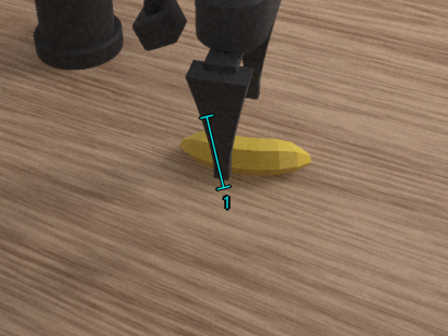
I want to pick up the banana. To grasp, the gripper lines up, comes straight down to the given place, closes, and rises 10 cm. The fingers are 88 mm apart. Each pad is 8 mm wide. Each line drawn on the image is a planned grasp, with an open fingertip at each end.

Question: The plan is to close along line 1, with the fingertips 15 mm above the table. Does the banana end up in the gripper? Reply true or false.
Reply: false
